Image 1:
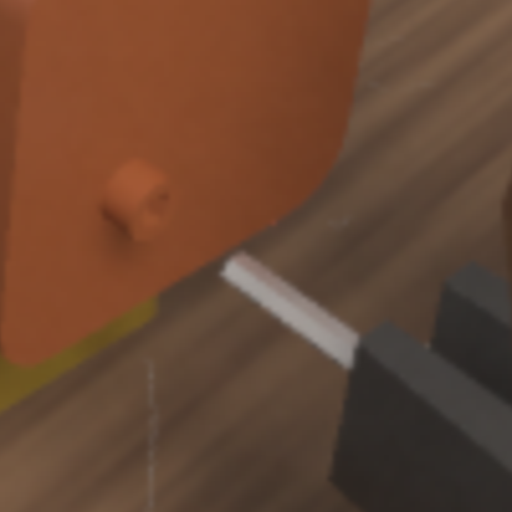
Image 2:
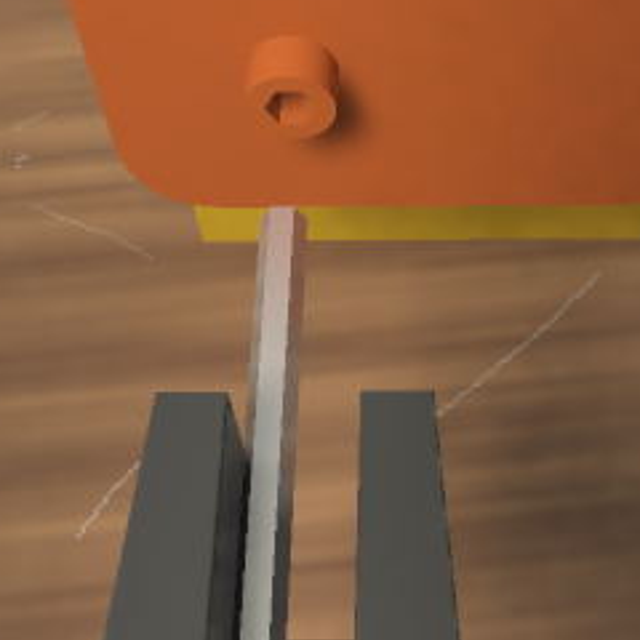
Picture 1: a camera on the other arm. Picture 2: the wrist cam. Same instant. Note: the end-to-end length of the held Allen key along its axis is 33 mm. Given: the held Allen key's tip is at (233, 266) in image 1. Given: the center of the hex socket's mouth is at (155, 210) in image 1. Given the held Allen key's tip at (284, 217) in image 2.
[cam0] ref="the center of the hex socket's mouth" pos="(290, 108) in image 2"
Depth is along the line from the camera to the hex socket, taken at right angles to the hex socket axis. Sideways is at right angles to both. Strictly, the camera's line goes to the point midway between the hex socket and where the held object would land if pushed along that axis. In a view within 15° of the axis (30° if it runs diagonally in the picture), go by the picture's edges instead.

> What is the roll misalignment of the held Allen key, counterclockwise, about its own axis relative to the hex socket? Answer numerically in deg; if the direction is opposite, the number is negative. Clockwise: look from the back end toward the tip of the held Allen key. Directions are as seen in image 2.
0
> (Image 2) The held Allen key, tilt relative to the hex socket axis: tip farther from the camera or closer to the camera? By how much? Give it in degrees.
0°
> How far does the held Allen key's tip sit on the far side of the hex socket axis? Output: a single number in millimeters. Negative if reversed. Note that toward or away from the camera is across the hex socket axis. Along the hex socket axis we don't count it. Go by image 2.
-0.1
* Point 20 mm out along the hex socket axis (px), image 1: (319, 329)
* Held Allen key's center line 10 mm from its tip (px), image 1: (316, 327)
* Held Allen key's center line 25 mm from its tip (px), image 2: (262, 564)
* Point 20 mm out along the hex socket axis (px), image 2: (275, 347)
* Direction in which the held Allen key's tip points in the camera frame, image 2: [0.00, -0.87, 0.50]
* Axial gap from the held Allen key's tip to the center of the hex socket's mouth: 9.7 mm
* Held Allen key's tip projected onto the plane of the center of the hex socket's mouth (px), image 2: (291, 108)
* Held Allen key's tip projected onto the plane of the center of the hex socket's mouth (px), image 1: (156, 210)
